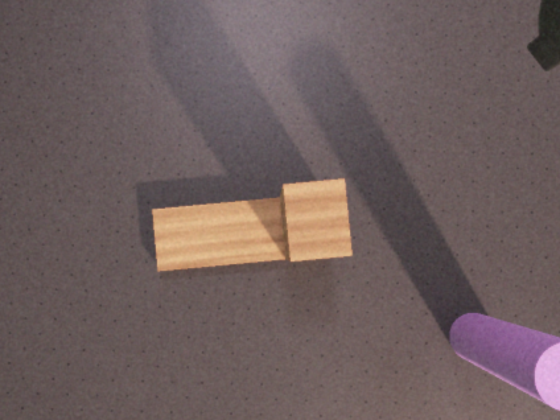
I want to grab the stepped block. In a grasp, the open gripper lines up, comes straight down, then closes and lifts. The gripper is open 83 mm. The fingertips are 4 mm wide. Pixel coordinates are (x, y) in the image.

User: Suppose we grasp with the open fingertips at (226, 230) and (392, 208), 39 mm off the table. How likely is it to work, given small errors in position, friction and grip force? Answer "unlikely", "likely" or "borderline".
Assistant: likely
